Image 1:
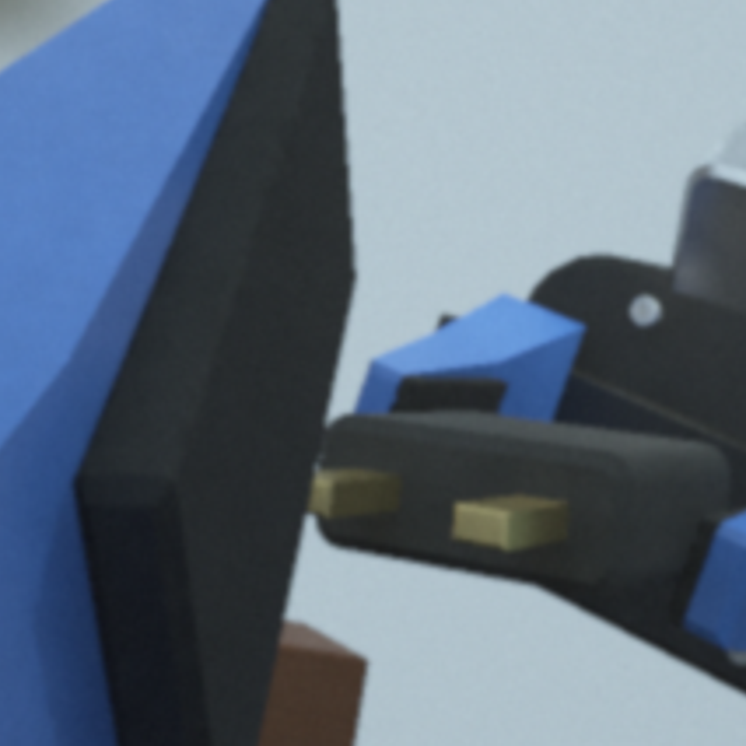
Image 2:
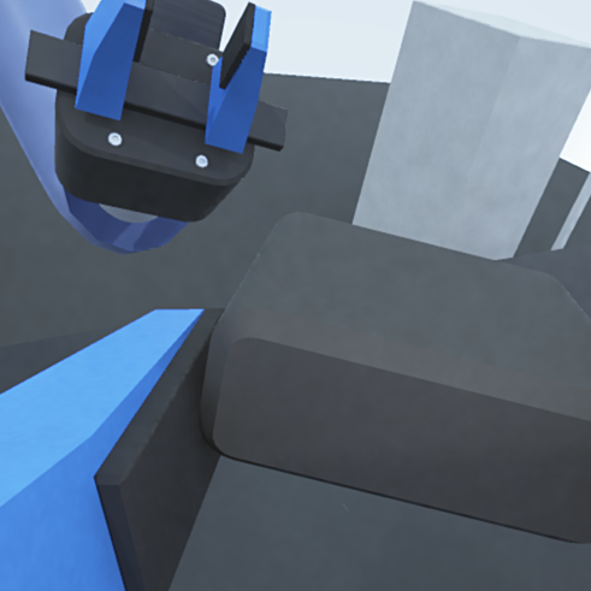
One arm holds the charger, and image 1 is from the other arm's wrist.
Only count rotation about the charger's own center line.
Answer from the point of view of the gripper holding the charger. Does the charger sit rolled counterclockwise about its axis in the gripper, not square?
No
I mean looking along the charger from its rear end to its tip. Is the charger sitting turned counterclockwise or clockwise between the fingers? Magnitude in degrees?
16° clockwise
